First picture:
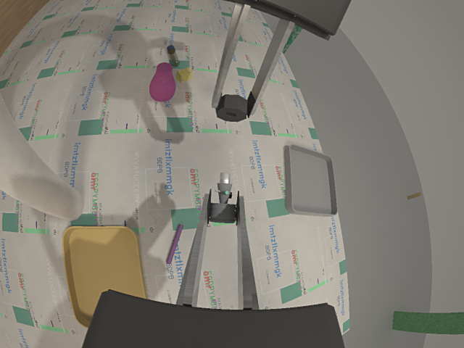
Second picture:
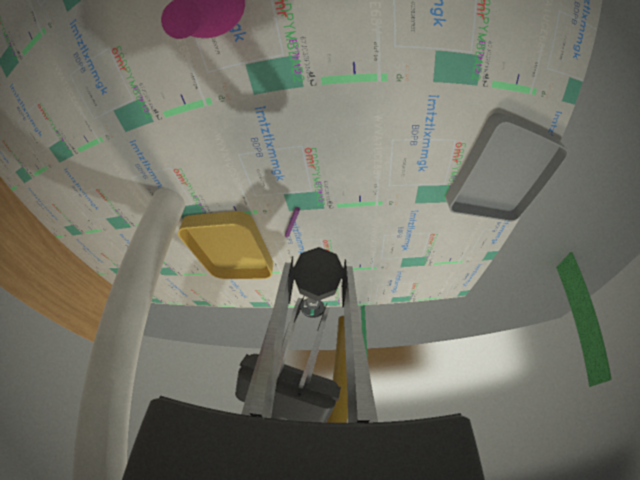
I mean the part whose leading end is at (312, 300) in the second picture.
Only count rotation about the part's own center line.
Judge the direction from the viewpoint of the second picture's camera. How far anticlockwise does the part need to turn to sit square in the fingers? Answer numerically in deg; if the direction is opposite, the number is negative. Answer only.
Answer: -14

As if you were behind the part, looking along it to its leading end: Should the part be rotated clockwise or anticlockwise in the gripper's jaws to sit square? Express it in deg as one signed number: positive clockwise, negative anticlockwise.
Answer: -14

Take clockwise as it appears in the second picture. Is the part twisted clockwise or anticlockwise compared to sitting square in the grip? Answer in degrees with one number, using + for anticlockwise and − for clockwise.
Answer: 14

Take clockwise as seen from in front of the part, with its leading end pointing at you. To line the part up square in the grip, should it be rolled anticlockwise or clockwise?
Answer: clockwise
